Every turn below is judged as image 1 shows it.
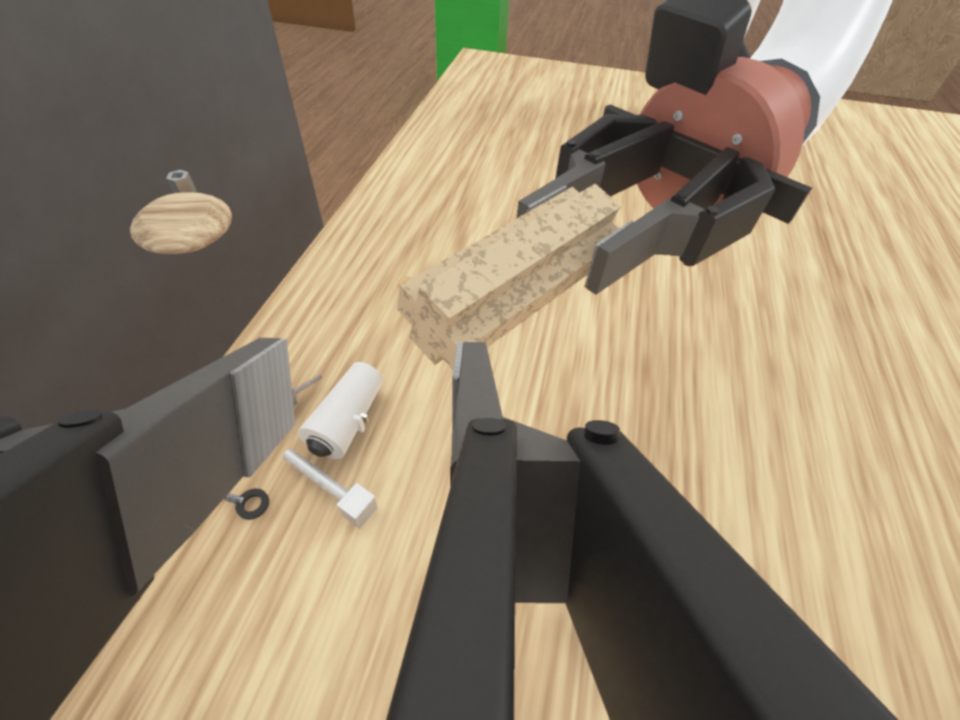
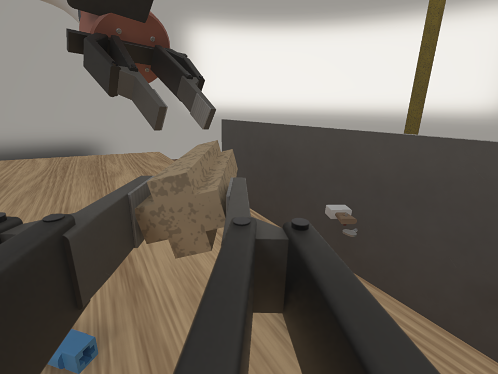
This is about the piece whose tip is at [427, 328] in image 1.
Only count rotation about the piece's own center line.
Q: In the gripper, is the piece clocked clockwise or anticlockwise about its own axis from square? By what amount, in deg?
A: 14.7 degrees clockwise
